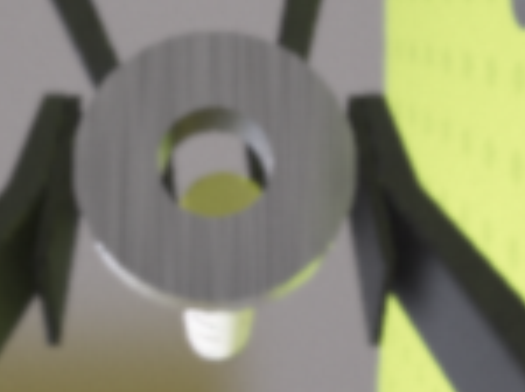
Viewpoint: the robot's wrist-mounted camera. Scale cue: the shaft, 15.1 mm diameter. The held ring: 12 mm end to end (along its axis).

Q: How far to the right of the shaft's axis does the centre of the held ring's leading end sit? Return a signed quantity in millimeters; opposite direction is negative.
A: -1.4
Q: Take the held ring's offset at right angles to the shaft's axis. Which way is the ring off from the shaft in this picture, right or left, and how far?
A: Left, 1.4 mm
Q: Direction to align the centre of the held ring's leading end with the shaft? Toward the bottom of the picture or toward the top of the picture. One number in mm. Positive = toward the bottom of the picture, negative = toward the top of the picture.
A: 2.5
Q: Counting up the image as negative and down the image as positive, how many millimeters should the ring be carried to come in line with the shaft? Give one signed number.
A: +2.5 mm
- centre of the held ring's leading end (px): (214, 182)
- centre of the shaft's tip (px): (223, 213)
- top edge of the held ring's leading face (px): (215, 60)
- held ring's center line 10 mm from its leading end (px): (214, 164)
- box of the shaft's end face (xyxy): [185, 176, 261, 249]
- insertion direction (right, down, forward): [-0.02, 0.35, 0.94]
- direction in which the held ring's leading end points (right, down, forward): [-0.02, 0.35, 0.94]
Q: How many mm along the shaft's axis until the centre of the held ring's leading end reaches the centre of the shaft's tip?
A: Unclear from nearly end-on: probably 0 to 13 mm. A side view would settle it.
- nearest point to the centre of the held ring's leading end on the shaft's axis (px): (223, 198)
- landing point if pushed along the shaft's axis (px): (214, 198)
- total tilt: 0.0 deg
